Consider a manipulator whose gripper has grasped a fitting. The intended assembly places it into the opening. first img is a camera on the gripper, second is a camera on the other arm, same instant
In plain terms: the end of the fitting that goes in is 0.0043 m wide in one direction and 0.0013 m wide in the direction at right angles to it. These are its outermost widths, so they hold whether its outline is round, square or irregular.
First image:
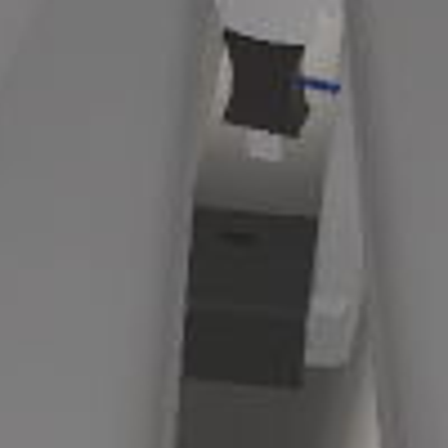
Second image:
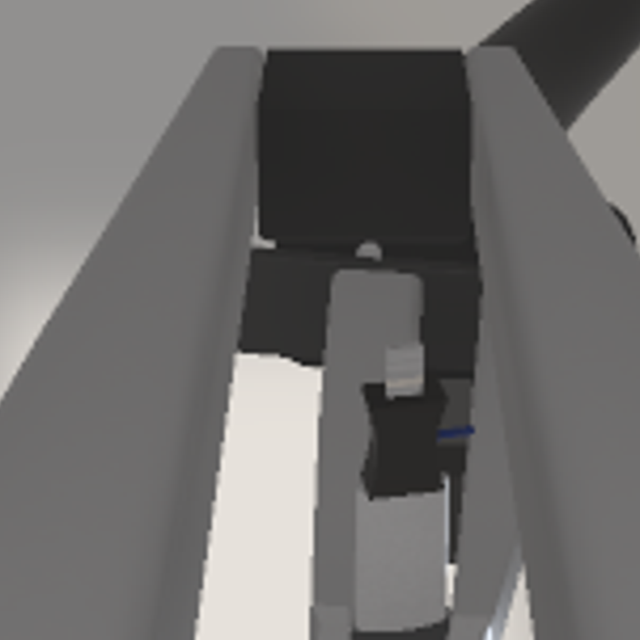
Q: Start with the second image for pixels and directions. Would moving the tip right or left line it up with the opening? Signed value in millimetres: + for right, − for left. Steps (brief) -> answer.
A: Tip at (404, 345), opening at (375, 221)
Gap along the axis ≈ 17.0 mm
Pushed straight in, it lands at (405, 215)
Its miss has a component of 30.3 px right
Scale that way ≈ 9.41 px/mm
Offset = 30.3 / 9.41 = 3.2 mm
So: -3.2

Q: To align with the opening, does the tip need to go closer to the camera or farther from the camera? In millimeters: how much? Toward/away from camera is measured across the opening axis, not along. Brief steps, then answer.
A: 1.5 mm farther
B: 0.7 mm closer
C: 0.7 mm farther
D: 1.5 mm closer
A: The second image: tip at (404, 345), opening at (375, 221)
The first image: tip at (264, 155), opening at (236, 237)
Let g be the gap along the axis, d the offset away from the second image's camera, and s the offset to the right in the second image
s ≈ 3.2 mm
In the second image it looks 14.5 mm out along the axis: 0.89 g - 0.46 d = 14.5
In the first image it looks 10.1 mm out along the axis: 0.67 g - 0.74 d - 0.07 s = 10.1
Solving: g = 17.1 mm, d = 1.5 mm
So: D
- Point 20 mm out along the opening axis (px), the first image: (238, 127)
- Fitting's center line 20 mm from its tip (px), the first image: (268, 33)
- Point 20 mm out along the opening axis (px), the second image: (375, 372)
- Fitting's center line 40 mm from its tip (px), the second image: (401, 597)
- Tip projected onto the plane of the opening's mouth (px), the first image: (261, 247)
